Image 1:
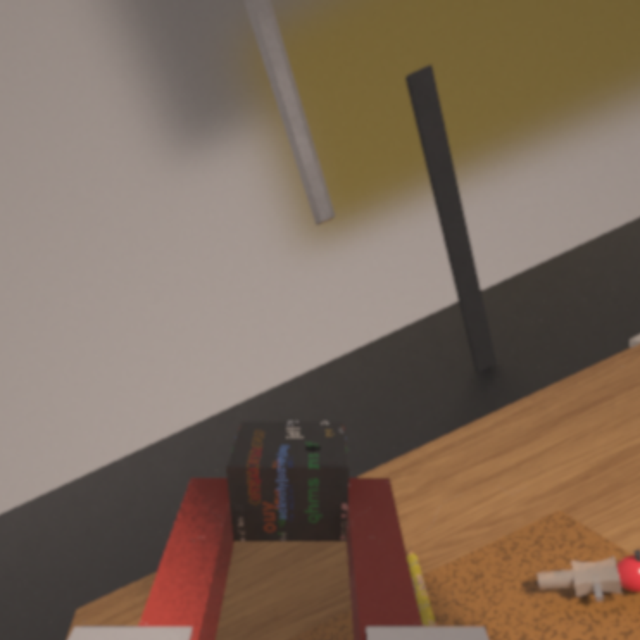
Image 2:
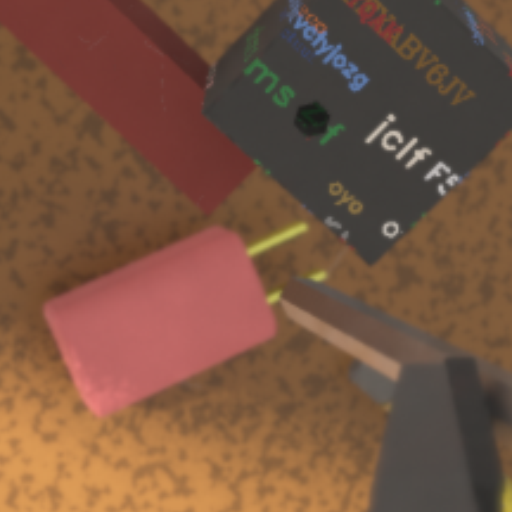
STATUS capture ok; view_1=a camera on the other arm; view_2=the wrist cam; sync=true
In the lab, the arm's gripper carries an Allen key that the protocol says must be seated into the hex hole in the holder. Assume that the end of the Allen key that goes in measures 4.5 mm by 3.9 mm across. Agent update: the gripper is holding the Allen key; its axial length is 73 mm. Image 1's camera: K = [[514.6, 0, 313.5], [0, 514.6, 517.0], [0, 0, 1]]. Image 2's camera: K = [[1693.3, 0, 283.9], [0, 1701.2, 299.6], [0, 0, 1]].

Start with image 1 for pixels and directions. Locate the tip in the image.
(325,221)
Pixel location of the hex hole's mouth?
(312,448)
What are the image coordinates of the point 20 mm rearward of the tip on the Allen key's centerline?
(290,108)
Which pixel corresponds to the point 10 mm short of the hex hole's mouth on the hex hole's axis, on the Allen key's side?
(312,412)
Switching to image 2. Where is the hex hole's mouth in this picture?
(312,120)
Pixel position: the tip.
(299,297)
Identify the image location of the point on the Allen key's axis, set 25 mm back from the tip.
(372,335)
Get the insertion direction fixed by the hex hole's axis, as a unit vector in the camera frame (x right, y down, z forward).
[0.01, -0.39, 0.92]
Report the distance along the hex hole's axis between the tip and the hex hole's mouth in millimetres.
52.1 mm
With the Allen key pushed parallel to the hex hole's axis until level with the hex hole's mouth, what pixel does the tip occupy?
(299,138)
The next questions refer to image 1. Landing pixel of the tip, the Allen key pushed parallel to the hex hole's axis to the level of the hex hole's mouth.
(323,447)
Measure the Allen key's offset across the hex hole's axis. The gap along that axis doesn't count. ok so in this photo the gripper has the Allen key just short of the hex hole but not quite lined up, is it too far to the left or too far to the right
too far to the right
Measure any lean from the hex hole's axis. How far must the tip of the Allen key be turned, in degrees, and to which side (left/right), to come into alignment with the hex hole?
20 degrees, left
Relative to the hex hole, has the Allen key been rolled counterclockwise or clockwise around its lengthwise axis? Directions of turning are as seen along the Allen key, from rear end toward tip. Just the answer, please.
clockwise
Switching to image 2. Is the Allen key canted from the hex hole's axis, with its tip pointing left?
yes
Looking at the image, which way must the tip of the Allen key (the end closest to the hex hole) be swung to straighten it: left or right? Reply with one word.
right
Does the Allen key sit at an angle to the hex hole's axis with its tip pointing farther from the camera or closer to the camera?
farther
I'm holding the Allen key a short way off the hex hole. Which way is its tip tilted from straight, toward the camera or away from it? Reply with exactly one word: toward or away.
away
